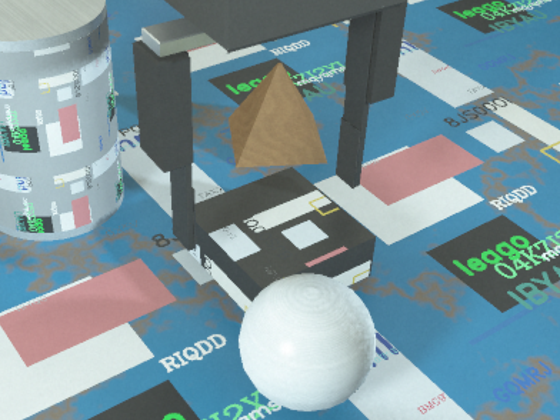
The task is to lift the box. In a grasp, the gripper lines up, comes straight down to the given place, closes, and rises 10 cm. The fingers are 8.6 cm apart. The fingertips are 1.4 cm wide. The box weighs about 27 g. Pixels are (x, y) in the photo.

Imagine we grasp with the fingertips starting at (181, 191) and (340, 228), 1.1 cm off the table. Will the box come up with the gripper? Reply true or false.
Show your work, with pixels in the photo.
Way in: a finger hits the box at (342, 210).
Answer: false
